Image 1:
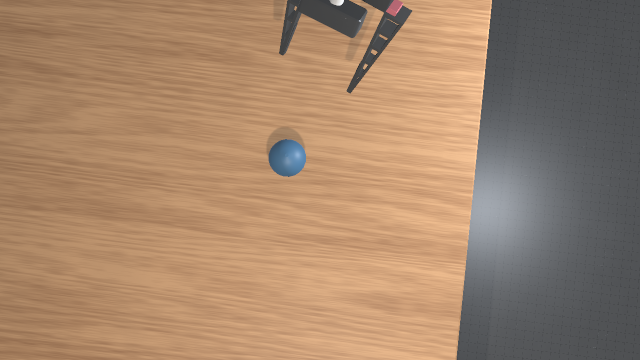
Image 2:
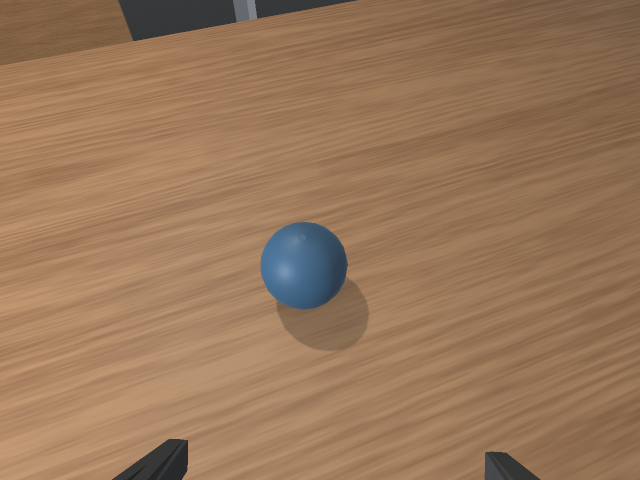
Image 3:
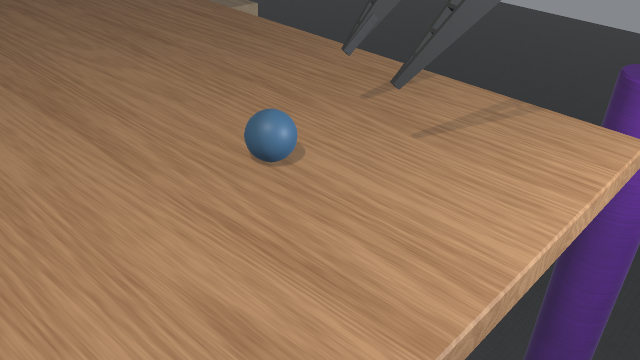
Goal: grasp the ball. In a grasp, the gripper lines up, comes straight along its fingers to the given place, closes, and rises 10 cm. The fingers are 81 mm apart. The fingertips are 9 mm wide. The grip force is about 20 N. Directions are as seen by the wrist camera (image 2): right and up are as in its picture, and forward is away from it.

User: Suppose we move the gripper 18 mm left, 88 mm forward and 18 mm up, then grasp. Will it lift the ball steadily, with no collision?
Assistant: No.
